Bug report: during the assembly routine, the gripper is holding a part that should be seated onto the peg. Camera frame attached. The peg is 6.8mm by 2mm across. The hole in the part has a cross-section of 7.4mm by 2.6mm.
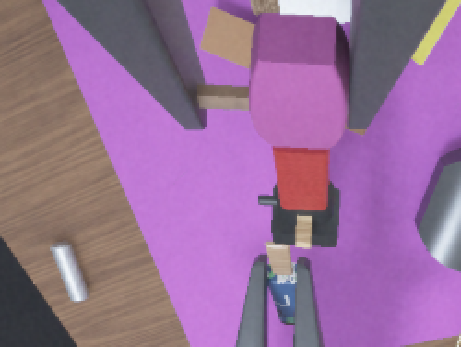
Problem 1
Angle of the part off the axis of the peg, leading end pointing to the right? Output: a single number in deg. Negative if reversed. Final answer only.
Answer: 0

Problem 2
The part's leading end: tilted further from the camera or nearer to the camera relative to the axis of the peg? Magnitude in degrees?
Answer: 1° nearer

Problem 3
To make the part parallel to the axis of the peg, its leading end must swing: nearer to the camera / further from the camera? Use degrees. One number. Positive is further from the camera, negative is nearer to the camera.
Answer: 1

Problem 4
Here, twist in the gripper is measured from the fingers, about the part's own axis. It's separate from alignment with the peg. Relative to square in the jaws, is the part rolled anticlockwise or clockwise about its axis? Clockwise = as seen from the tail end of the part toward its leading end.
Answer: clockwise

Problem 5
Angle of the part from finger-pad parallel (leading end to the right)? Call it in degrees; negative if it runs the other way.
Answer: 0

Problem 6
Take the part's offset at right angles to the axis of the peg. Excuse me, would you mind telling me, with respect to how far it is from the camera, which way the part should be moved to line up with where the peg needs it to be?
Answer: Nearer the camera
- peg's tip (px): (276, 243)
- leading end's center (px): (306, 223)
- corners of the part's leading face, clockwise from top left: (275, 199), (339, 202), (337, 248), (273, 244)
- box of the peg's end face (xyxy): [266, 241, 287, 246]
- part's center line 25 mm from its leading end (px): (304, 179)
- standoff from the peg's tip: 3.0 mm
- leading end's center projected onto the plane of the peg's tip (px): (306, 227)
